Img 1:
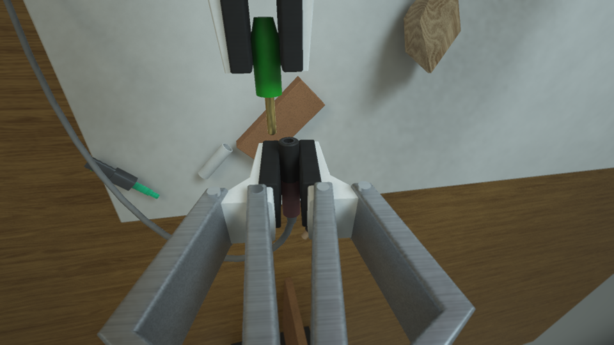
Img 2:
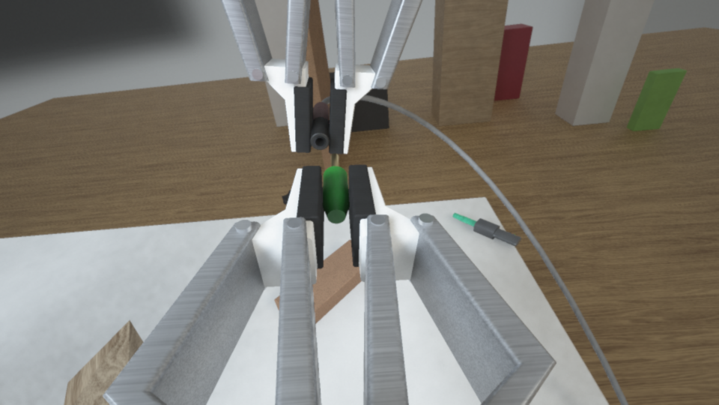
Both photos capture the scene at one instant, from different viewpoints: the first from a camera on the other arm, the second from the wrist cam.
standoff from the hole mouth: 0 mm
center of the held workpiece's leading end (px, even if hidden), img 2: [334, 156]
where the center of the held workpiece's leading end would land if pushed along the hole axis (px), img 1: [272, 134]
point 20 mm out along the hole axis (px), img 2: [318, 163]
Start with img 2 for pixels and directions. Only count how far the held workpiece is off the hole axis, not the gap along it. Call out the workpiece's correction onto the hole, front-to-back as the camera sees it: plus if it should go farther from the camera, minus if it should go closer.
-7 mm
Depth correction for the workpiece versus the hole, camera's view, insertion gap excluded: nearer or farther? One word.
nearer
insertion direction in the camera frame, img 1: [0.00, 0.85, 0.53]
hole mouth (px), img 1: [288, 140]
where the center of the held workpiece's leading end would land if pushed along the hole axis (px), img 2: [334, 155]
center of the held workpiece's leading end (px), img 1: [272, 133]
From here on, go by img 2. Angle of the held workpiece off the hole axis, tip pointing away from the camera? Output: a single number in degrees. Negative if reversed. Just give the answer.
0
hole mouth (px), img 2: [319, 142]
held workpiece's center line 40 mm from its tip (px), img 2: [336, 207]
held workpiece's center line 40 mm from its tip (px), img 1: [264, 34]
